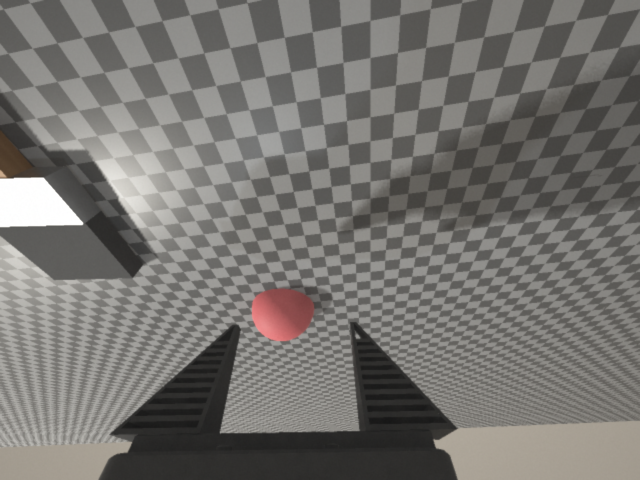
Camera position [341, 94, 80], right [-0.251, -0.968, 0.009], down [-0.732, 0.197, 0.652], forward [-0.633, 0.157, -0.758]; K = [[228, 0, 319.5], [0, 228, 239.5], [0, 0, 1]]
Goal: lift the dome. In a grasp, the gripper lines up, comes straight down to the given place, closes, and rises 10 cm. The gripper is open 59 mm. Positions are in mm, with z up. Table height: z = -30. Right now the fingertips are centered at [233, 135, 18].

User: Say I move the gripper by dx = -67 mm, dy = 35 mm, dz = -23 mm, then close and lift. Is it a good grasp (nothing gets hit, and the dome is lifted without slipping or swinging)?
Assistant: No.
